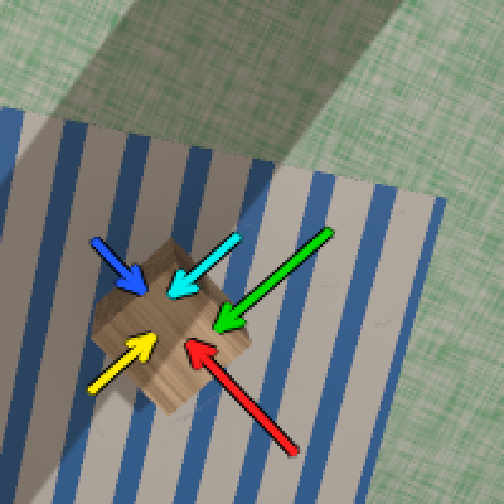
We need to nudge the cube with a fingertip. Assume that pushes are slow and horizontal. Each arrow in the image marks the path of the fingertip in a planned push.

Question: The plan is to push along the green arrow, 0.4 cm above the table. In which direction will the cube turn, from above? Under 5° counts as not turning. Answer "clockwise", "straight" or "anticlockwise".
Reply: clockwise
